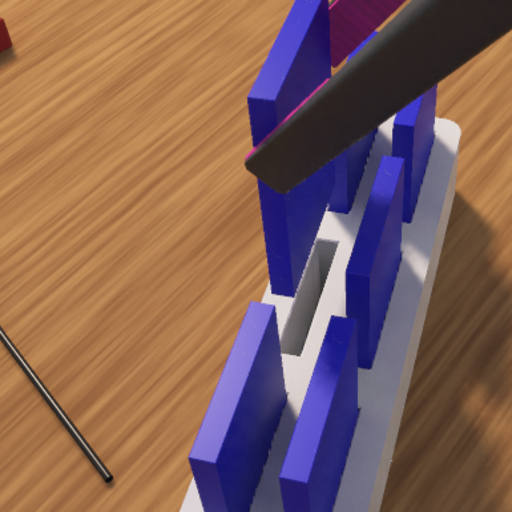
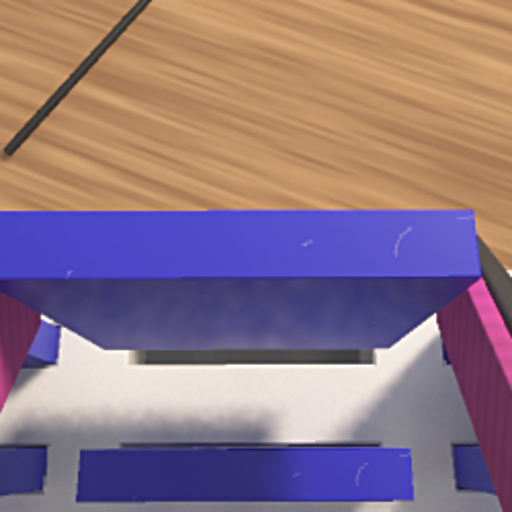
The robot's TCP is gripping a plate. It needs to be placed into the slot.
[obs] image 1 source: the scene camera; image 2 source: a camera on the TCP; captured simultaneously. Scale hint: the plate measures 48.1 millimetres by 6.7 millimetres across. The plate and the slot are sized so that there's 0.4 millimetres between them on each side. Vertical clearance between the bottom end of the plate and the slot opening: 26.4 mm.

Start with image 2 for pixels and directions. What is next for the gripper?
It's lined up and straight, so push it straight in.
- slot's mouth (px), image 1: [309, 294]
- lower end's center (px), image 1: [305, 236]
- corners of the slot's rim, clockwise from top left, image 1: [317, 238], [338, 242], [300, 355], [276, 351]
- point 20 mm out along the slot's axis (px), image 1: [306, 250]
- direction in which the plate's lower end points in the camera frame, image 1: [0.06, 0.64, 0.77]
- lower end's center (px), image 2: [246, 328]
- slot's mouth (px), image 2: [250, 344]
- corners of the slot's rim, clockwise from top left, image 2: [129, 325], [372, 324], [374, 364], [126, 365]
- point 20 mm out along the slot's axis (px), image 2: [248, 332]
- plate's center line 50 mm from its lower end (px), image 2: [237, 276]
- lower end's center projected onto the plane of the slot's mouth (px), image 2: [249, 345]
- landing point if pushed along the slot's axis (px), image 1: [309, 294]
